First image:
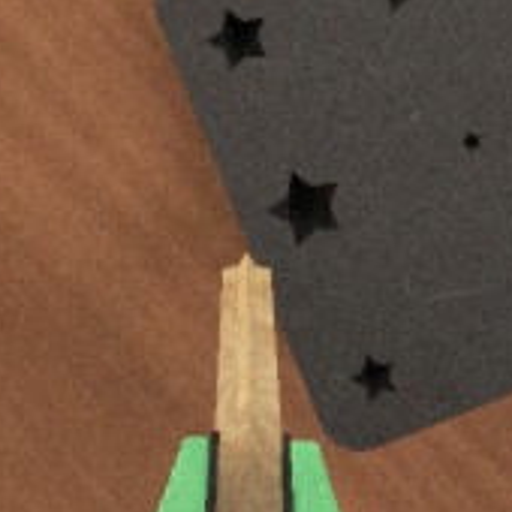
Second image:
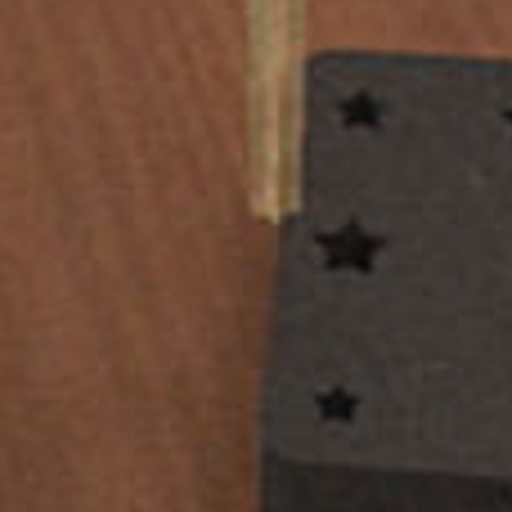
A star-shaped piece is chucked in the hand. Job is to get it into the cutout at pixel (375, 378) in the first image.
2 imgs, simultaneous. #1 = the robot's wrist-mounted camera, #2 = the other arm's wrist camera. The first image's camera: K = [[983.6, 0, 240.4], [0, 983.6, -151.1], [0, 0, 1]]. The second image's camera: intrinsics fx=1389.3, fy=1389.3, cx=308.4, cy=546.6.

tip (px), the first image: (246, 276)
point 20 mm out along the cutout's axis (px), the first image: (390, 442)
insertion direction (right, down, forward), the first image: [0.02, 0.02, 1.00]
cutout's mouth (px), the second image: (337, 404)
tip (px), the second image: (274, 207)
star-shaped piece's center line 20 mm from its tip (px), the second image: (275, 118)
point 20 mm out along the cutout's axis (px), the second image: (341, 328)
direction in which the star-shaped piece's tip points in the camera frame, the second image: [-0.03, 0.48, 0.88]
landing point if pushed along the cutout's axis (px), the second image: (275, 255)
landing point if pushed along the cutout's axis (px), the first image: (247, 249)

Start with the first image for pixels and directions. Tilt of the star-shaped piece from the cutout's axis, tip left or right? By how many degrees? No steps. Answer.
1° left

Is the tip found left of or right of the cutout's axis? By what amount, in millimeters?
20.8 mm left

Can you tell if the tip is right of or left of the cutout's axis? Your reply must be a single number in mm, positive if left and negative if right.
20.8

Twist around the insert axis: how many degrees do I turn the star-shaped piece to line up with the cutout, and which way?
23°, counterclockwise

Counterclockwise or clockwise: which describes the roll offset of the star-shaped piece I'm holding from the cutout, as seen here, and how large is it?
Clockwise, 23°.

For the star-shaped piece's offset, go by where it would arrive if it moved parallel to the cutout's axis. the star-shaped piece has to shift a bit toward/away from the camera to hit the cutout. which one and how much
away, 26.2 mm

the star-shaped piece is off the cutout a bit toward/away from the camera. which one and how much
toward, 26.2 mm

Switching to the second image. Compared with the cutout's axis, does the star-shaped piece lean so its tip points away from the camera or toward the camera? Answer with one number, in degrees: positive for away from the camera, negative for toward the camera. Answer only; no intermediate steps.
1
